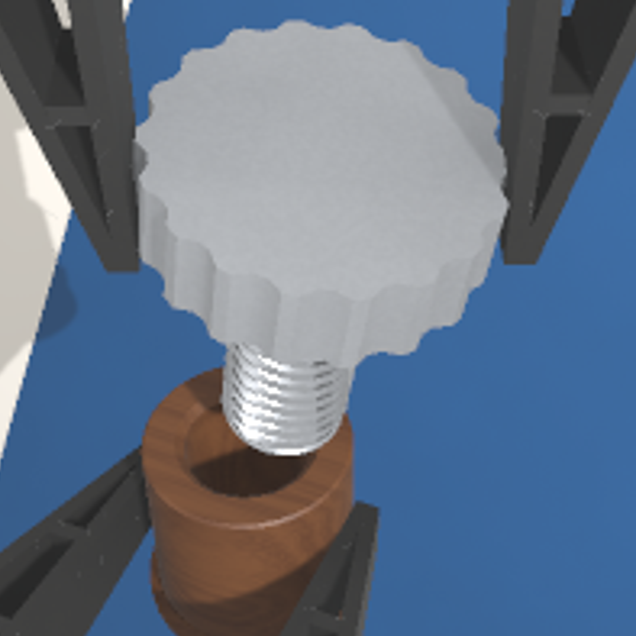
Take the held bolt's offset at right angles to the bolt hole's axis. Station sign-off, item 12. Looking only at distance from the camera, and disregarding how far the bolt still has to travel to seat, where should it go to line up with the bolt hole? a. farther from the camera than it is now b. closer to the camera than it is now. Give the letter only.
a
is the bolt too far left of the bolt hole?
no
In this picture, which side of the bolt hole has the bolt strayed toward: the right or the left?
It has strayed toward the right.
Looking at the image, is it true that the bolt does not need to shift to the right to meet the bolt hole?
Yes
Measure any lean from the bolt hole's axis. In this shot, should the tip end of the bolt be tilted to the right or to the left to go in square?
It should be tilted to the right.
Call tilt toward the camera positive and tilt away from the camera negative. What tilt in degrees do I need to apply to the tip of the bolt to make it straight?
+9.0°
